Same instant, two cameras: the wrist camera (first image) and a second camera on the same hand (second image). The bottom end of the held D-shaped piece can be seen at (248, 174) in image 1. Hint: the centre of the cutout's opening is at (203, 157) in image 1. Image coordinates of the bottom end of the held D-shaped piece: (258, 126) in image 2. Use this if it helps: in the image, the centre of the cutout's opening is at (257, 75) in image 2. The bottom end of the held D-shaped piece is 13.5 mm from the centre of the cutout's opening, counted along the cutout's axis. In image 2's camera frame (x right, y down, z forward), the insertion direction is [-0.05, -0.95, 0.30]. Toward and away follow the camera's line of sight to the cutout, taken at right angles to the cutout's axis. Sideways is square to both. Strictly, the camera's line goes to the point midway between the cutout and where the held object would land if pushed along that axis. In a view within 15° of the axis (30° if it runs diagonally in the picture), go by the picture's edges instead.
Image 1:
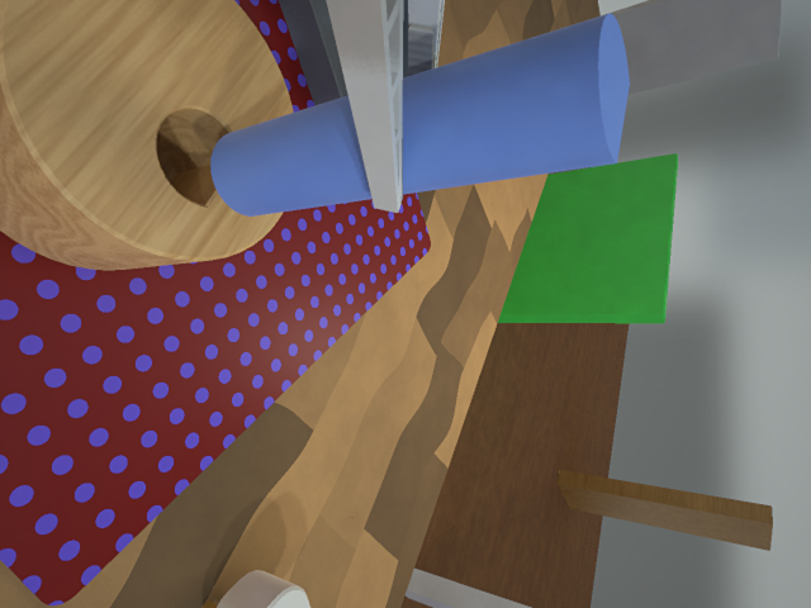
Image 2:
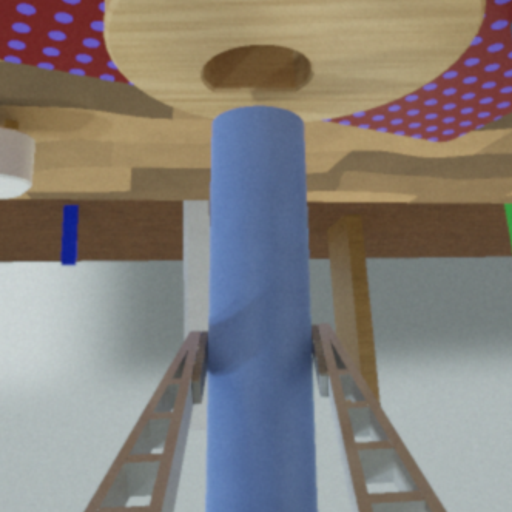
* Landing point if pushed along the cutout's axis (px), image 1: (226, 180)
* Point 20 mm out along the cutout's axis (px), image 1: (237, 147)
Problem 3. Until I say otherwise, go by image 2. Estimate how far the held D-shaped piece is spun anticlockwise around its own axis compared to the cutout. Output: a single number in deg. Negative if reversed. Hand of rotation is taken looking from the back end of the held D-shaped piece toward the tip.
6
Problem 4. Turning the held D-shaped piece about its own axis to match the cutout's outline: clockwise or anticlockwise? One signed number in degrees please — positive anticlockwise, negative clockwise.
-6
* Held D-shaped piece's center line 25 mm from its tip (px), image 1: (292, 164)
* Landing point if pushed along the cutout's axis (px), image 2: (256, 91)
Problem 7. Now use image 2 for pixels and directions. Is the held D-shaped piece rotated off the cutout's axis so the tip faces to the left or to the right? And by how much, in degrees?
2° right
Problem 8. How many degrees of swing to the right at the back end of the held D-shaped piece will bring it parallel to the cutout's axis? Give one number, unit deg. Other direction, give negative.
2
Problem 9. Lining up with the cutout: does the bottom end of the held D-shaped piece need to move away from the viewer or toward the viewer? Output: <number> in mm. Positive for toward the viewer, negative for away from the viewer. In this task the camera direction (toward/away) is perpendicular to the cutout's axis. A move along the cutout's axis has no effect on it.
12.0
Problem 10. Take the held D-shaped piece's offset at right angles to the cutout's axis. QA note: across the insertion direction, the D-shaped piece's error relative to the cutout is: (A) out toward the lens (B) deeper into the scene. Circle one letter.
B
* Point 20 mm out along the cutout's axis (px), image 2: (260, 129)
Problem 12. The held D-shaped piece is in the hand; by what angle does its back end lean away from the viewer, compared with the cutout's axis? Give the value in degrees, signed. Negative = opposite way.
-1
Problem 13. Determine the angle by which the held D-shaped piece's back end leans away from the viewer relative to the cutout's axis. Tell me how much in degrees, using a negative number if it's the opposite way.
-1
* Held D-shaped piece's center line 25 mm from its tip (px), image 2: (258, 194)
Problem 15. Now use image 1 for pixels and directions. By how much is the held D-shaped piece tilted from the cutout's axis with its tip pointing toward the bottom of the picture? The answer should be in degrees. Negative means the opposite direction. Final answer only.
-1
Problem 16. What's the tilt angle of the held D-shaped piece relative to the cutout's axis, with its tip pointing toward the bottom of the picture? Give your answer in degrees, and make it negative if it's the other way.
-1
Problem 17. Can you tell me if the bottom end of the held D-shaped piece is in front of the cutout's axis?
No
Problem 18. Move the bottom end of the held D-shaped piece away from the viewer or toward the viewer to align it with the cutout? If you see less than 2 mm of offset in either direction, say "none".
Toward
